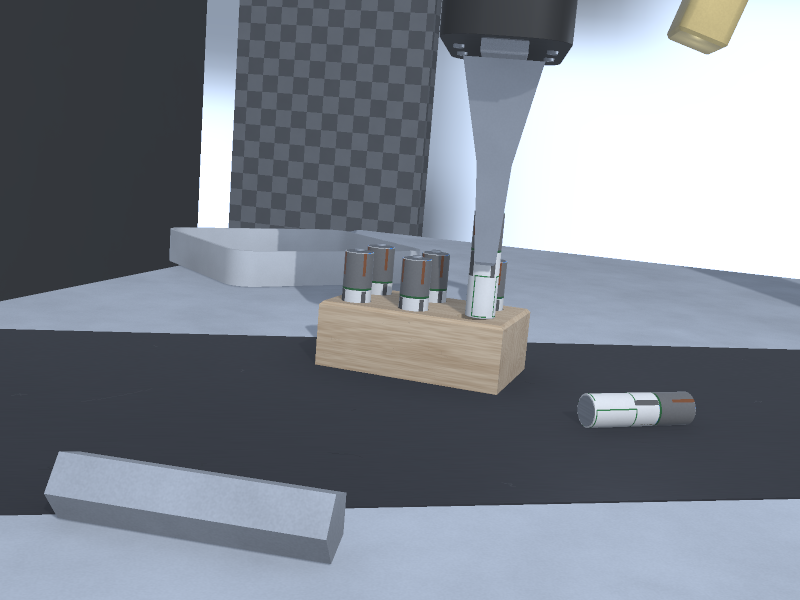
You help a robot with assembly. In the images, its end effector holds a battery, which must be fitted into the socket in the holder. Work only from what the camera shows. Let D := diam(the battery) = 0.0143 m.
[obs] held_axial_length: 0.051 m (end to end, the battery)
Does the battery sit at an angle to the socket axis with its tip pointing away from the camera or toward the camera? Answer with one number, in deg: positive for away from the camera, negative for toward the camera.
0
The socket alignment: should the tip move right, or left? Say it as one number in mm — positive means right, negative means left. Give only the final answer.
-3.4
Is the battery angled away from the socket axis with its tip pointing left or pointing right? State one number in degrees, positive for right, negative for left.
0
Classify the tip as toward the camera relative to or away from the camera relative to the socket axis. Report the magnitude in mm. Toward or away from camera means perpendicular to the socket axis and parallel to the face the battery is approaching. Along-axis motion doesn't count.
Can't tell exactly from this view: somewhere between 3.0 mm toward and 8.0 mm away. I'd look again from closer, or from another side.
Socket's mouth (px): (472, 316)
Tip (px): (479, 316)
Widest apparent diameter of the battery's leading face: 30 px
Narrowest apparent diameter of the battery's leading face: 5 px
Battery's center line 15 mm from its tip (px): (482, 285)
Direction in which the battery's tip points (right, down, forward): [-0.08, 0.98, 0.17]
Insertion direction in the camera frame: [-0.08, 0.98, 0.17]
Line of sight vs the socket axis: 80 degrees
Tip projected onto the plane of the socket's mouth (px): (479, 316)
